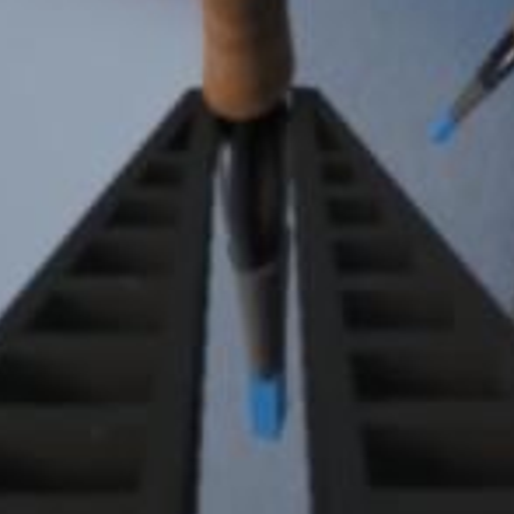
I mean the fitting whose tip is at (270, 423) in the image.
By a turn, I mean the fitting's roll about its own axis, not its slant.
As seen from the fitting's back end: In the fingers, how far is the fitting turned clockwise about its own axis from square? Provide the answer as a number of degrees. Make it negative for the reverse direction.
+17

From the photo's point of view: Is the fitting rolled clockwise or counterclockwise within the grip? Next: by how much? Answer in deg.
clockwise, 17 degrees

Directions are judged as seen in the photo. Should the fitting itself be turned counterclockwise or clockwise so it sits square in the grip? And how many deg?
counterclockwise, 17 degrees

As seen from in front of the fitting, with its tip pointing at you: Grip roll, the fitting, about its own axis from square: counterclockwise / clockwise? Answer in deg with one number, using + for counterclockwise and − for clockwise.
+17
